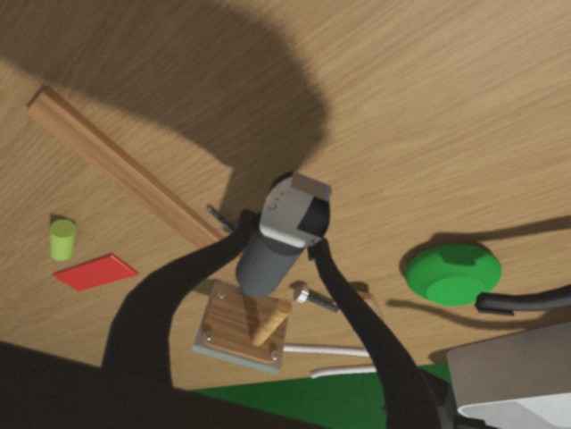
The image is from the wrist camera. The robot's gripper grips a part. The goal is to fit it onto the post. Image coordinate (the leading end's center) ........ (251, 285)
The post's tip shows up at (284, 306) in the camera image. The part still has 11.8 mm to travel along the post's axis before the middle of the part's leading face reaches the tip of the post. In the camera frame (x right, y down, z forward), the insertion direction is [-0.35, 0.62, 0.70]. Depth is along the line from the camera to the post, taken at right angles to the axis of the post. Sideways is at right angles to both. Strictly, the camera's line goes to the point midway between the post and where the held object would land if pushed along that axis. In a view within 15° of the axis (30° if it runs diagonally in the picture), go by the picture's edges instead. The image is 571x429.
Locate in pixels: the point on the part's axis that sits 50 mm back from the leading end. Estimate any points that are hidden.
(279, 238)
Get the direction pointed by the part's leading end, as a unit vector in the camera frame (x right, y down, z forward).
[-0.35, 0.62, 0.70]
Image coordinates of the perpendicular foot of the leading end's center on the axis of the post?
(291, 298)
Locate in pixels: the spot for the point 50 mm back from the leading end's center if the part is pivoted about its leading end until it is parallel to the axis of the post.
(279, 238)
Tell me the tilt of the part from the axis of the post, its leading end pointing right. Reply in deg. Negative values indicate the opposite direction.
0
